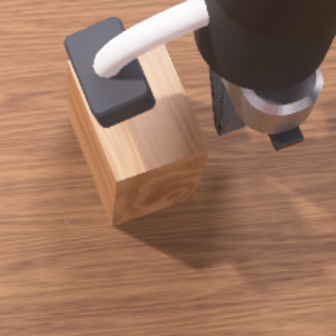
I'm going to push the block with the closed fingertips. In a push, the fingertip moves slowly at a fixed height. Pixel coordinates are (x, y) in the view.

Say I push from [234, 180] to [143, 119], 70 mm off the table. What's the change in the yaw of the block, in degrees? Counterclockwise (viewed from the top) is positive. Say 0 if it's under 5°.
0

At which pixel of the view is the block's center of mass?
[134, 131]

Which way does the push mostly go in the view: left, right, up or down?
left
